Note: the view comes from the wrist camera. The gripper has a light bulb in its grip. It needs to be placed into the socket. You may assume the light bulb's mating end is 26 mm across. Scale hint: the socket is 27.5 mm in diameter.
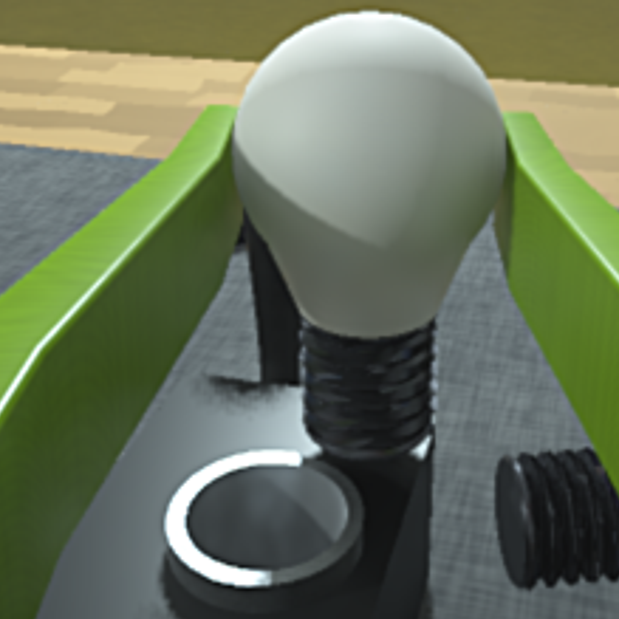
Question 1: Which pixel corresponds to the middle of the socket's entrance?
[266, 512]

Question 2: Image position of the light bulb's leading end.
[369, 422]

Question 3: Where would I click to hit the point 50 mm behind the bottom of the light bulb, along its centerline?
[369, 179]

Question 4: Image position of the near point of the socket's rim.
[261, 572]

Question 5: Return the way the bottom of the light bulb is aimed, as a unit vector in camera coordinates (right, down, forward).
[-0.01, 0.95, 0.30]

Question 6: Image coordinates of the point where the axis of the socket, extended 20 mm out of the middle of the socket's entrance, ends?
[264, 410]

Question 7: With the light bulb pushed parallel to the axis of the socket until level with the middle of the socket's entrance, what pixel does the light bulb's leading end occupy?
[368, 427]

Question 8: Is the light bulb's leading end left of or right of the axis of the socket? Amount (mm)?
Right, 18 mm

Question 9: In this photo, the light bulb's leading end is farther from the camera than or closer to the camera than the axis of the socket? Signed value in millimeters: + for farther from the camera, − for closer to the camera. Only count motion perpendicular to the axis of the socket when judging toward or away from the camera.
23

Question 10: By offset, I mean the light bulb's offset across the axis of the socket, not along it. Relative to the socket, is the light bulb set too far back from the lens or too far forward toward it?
Too far back from the lens, 23 mm.

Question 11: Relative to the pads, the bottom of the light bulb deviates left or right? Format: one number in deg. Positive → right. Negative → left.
1
